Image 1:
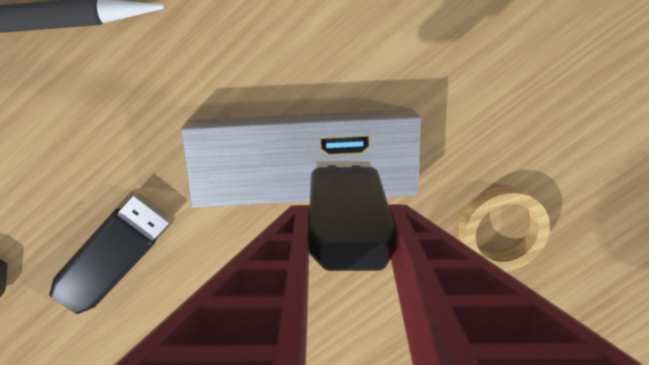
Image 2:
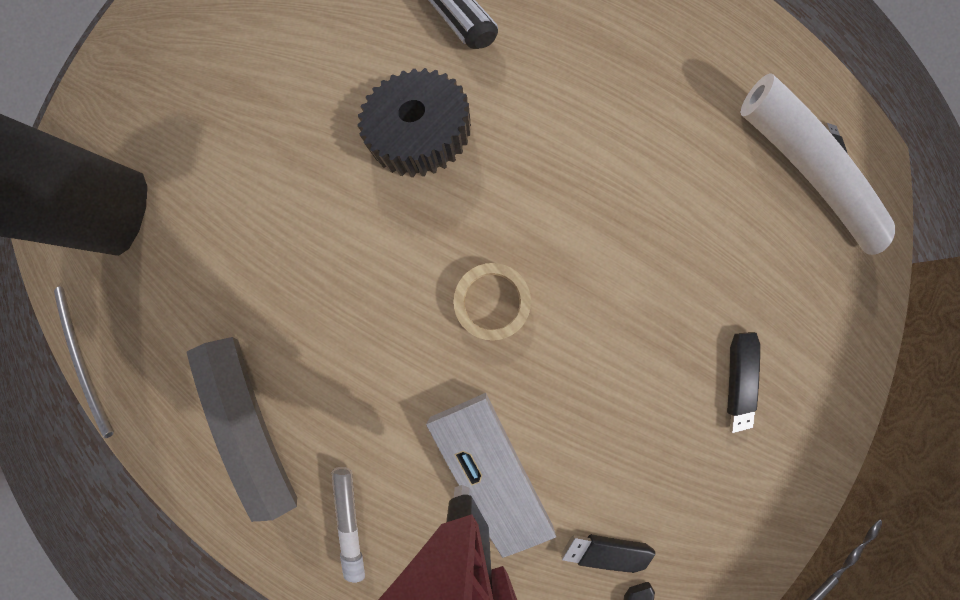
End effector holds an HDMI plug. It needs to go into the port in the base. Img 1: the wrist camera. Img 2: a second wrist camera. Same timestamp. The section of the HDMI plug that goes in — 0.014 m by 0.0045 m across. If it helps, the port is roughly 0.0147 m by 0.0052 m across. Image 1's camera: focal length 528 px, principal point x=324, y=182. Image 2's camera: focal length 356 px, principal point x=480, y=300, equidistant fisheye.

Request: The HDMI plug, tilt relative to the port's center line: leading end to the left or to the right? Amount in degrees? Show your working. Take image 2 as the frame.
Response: Leading end at x=469, y=500
10 mm back along its center line: x=469, y=516
If it were straight, that would be at x=468, y=515
The difference has a component of 1.1 px to the right
At about 3.22 px/mm, that's 1.1 / 3.22 = 0.3 mm
Its back end leans asin(0.3 / 10) = 2° that way, so its leading end points to the left
So: Left, 2 deg
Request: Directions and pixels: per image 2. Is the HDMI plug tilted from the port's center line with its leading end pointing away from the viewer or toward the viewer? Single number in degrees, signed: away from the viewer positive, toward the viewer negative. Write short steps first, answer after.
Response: If it were straight, the HDMI plug would be seen about 30° from end-on
It's seen about 33° from end-on
Its back end leans 33 - 30 = 3° away from the viewer, so its leading end points toward the viewer
So: -3
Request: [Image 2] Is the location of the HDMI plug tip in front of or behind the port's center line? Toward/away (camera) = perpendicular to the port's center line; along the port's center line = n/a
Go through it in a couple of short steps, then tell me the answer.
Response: Image 2: leading end at x=469, y=500, port at x=469, y=467
Image 1: leading end at x=343, y=168, port at x=345, y=145
Let g be the gap along the axis, d the offset away from image 2's camera, and s the offset to the right in image 2
s ≈ 1.2 mm
In image 2 it looks 11.6 mm out along the axis: 0.42 g + 0.91 d - 0.01 s = 11.6
In image 1 it looks 5.7 mm out along the axis: 0.3 g - 0.72 d + 0.63 s = 5.7
Solving: g = 22.3 mm, d = 2.4 mm
So: Behind
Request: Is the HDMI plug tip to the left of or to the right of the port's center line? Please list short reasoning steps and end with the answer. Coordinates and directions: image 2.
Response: Leading end at x=469, y=500, port at x=469, y=467
Gap along the axis ≈ 22.3 mm
Pushed straight in, it lands at x=472, y=473
Its miss has a component of 3.1 px to the right
Scale that way ≈ 2.55 px/mm
Offset = 3.1 / 2.55 = 1.2 mm
So: Right
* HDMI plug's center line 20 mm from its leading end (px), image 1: x=346, y=198
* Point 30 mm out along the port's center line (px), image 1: x=357, y=179
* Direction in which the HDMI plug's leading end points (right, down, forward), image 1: [-0.01, -0.36, 0.93]
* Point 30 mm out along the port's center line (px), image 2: x=465, y=505
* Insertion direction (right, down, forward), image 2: [0.02, 0.04, 1.00]
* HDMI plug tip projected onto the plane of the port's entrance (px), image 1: x=336, y=145
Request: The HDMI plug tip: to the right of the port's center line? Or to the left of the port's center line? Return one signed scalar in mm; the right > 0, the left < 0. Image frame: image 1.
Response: -2.6
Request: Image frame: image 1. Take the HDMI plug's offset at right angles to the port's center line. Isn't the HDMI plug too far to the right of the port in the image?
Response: No
